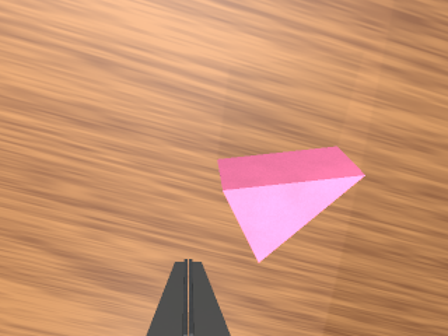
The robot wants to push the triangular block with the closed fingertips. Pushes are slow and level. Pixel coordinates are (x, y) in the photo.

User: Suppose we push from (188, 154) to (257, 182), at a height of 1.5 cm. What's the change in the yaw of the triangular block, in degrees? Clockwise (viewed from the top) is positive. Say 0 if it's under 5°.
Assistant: 0
